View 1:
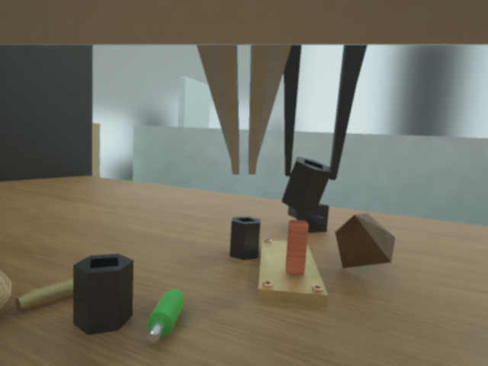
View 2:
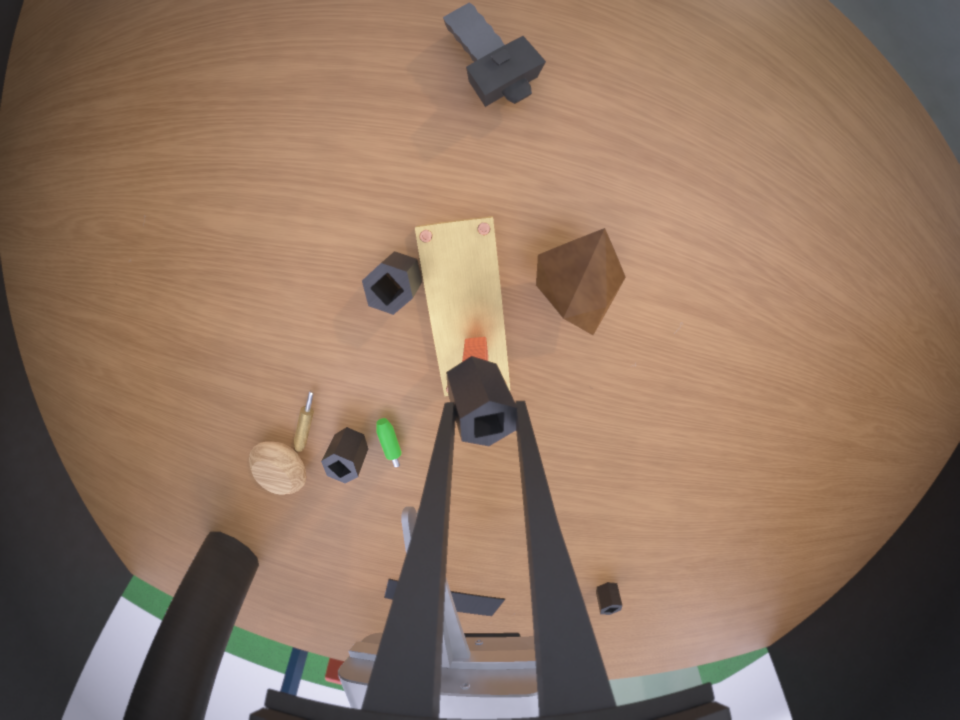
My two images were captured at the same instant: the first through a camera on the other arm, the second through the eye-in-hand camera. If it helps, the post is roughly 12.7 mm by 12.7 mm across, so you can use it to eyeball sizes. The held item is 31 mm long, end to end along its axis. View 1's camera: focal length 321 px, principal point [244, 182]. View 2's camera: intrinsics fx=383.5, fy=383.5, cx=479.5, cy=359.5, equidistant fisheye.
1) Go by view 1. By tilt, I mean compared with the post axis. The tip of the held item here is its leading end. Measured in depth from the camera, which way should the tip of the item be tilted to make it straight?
Toward the camera
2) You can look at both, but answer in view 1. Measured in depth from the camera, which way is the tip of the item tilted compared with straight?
Away from the camera
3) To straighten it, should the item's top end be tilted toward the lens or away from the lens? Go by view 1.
Away from the lens, 11 degrees.
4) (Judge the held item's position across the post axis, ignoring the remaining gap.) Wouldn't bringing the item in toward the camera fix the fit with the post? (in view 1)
Yes
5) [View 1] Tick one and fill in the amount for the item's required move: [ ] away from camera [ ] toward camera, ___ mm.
Toward camera, 5.3 mm
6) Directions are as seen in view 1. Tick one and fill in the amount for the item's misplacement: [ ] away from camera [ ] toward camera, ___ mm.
Away from camera, 5.3 mm
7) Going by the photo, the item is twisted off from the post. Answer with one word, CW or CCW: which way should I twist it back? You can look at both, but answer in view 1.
CCW
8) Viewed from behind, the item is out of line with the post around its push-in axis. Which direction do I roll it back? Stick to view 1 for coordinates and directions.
Counterclockwise
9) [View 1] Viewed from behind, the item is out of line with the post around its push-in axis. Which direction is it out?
Clockwise
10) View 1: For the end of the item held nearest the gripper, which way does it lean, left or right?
right
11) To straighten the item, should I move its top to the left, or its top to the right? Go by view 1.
Top to the left
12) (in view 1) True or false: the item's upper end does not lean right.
false
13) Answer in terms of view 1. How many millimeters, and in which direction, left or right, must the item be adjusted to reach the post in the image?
1.1 mm, right
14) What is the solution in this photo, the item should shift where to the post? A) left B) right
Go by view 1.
B
